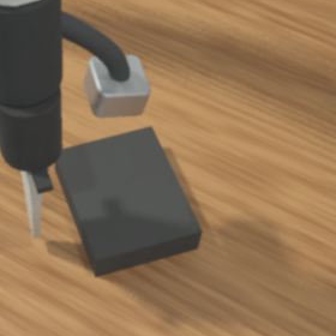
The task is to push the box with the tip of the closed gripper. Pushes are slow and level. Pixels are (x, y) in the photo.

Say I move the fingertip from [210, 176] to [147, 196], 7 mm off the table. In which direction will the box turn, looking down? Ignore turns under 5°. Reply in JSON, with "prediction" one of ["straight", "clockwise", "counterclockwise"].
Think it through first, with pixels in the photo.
In the photo, it goes mostly left.
The center of mass is at [124, 198]. Projected to the push's height, it's at [124, 203].
The push's line passes through the center of mass.
Pushing left, through the center of mass, slides it with almost no turn.
Answer: {"prediction": "straight"}
